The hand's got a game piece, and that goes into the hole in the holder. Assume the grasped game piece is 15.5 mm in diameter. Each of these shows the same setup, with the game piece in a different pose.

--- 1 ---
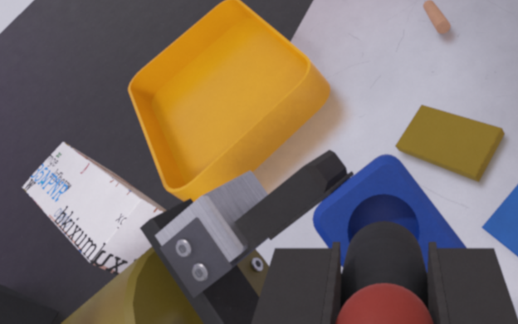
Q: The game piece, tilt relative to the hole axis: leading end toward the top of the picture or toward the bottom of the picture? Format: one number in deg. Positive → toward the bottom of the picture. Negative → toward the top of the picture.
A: -4

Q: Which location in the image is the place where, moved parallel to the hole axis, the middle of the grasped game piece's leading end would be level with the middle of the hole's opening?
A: (383, 238)

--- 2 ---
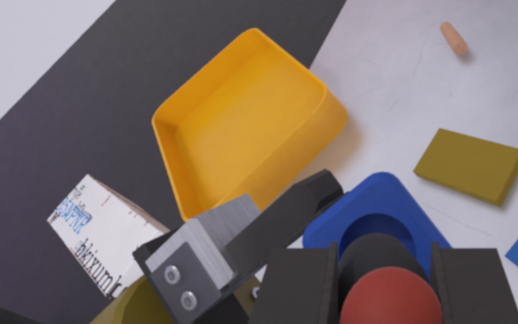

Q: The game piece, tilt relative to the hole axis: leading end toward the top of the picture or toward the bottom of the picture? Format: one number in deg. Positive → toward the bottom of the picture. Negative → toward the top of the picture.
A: 0

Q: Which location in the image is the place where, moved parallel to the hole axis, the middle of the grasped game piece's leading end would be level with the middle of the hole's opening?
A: (380, 261)

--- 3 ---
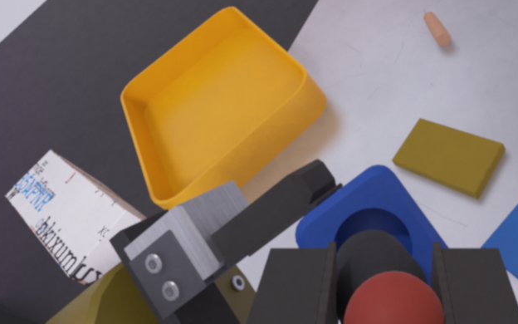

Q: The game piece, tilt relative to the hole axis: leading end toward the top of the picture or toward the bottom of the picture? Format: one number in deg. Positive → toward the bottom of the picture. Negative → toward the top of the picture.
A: 0

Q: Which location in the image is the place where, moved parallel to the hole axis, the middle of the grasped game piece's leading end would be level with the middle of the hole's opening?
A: (372, 259)
